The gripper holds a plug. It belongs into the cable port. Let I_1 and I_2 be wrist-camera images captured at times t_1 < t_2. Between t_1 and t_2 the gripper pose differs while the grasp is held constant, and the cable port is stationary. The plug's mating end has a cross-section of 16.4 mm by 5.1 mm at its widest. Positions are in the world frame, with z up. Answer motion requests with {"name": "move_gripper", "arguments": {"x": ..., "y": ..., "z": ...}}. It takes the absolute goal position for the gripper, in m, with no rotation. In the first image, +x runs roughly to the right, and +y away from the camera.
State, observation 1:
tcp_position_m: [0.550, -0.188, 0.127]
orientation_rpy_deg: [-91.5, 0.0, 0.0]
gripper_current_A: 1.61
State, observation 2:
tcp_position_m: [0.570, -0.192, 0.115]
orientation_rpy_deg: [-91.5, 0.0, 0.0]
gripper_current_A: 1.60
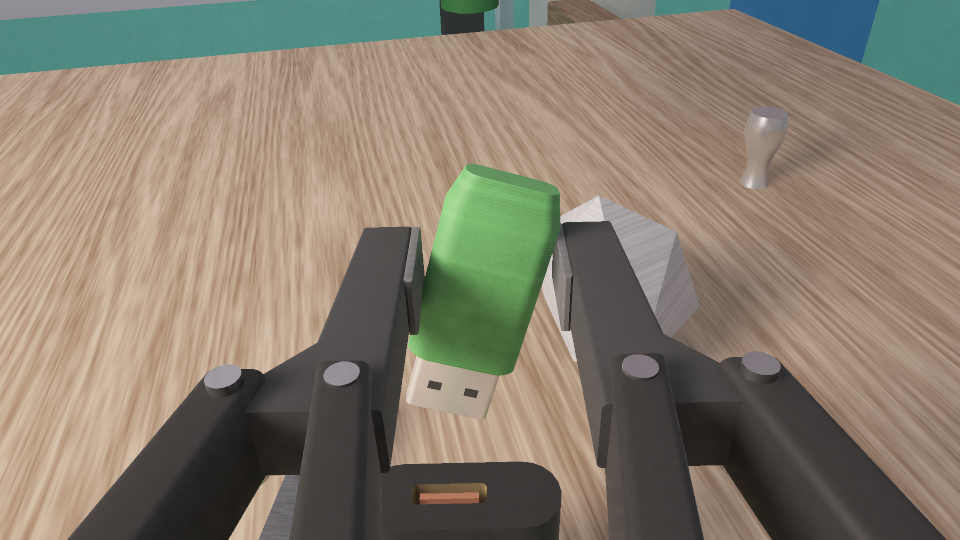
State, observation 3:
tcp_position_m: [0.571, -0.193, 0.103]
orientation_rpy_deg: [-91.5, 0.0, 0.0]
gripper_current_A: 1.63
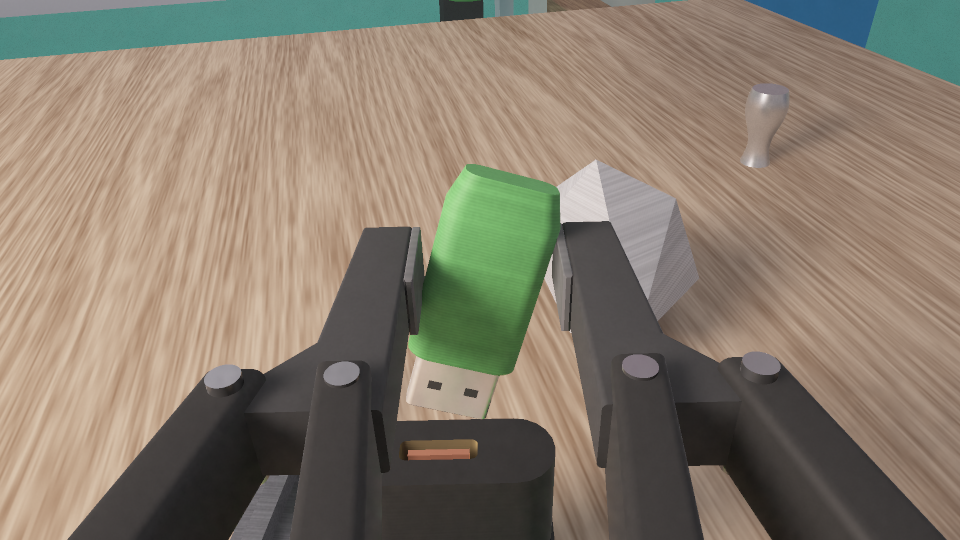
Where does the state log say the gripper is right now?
[0.571, -0.193, 0.103]

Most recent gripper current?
1.63 A

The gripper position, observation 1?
[0.550, -0.188, 0.127]
